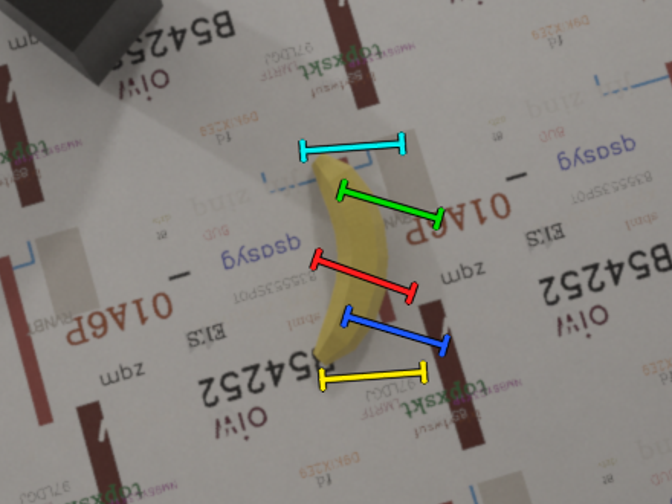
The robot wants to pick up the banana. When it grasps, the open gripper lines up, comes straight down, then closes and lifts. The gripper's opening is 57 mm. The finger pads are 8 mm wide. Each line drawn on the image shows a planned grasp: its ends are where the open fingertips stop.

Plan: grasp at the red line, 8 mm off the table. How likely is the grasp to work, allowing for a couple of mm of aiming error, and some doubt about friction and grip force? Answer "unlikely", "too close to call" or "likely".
likely
